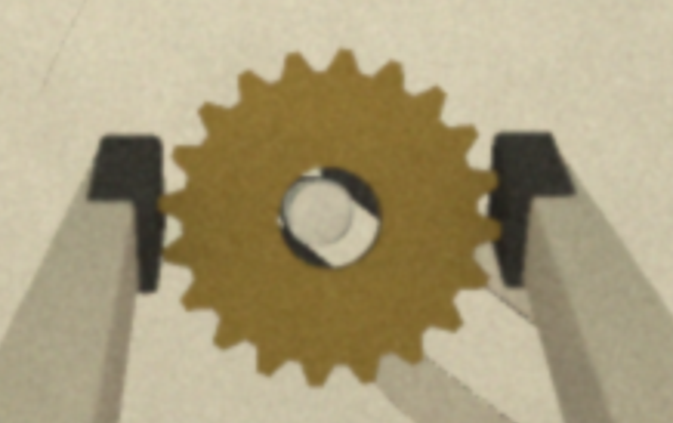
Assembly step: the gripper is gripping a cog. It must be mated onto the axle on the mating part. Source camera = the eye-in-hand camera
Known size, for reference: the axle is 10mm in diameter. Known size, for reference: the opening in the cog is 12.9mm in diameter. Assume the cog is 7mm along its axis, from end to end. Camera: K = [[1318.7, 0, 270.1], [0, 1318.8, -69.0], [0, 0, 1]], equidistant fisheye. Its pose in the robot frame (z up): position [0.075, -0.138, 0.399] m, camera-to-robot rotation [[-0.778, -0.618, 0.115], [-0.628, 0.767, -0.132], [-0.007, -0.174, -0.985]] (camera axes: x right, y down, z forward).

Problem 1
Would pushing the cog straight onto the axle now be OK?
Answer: Yes. It's lined up and straight, so guide it straight on.
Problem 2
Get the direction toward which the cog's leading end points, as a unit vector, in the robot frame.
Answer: [0.00, 0.02, -1.00]
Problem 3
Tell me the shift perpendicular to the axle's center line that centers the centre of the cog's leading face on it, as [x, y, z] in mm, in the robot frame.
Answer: [0.0, 0.0, 0.0]
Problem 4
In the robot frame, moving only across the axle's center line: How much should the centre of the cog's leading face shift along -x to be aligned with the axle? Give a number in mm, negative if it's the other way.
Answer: 0.0
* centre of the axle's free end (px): (320, 213)
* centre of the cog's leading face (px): (328, 217)
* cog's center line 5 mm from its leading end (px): (329, 218)
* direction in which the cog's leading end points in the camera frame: [0.00, 0.19, 0.98]
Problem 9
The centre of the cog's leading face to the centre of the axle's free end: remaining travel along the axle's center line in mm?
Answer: Unclear when looking along the axis: about 22 to 42 mm. A look from the side would settle it.
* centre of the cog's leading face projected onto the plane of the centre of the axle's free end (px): (320, 213)
